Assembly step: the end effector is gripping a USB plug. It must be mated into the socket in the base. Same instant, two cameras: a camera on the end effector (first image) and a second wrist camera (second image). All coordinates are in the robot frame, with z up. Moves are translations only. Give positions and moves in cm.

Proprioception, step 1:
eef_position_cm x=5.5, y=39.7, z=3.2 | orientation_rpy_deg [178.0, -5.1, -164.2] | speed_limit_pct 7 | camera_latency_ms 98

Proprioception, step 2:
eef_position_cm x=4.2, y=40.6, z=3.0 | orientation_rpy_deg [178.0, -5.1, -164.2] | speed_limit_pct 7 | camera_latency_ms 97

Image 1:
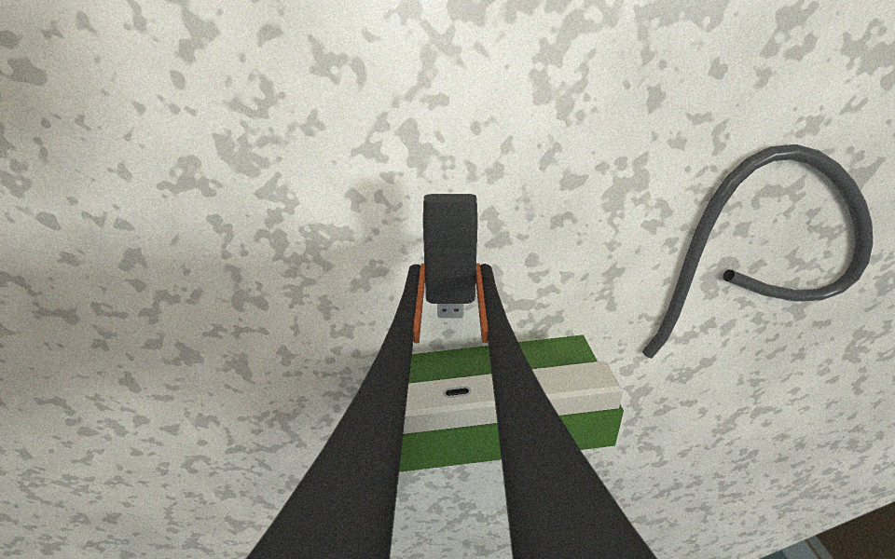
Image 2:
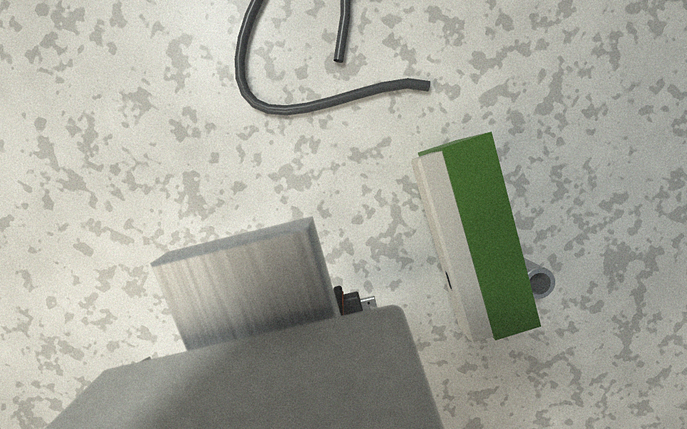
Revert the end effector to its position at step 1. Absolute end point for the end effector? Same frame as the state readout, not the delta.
x=5.5, y=39.7, z=3.2
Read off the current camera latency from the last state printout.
97 ms
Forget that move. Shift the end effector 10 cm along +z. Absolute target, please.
x=4.2, y=40.6, z=13.0
